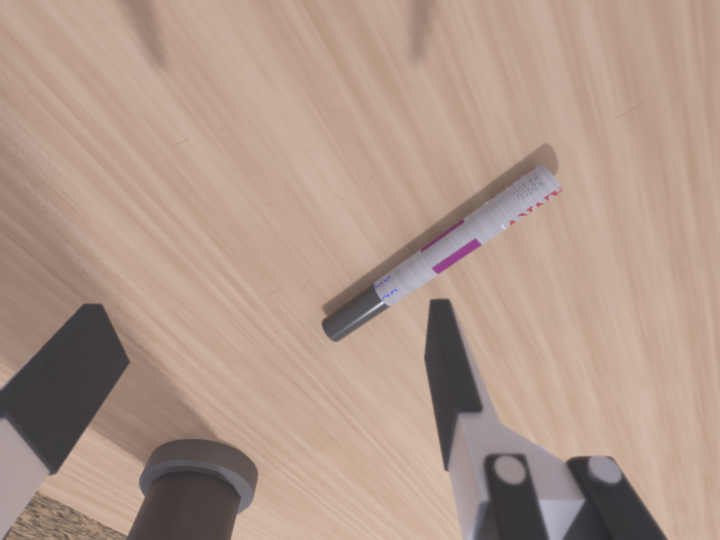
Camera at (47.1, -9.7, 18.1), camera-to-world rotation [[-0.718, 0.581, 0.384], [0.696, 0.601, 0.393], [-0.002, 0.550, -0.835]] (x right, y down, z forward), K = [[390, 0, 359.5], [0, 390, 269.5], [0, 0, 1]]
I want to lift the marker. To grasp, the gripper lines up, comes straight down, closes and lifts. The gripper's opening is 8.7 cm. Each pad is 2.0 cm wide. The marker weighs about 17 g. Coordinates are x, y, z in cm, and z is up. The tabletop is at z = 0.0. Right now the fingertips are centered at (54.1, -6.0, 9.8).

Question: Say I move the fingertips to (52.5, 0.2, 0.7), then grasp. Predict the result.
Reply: It's held firmly, and lifts cleanly.

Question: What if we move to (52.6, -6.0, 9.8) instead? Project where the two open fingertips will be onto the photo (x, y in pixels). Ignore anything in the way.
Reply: (145, 304) and (471, 299)

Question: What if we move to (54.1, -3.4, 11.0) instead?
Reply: (184, 410) and (490, 406)

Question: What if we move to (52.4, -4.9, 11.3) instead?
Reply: (165, 364) and (520, 360)

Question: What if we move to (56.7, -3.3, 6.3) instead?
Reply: (195, 342) and (408, 340)

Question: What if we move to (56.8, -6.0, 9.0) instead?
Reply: (92, 358) and (357, 355)

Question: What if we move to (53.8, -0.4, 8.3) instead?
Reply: (287, 381) and (523, 379)

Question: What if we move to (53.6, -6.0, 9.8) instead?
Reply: (129, 325) and (442, 321)

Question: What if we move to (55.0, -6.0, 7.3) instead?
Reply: (146, 295) and (397, 291)
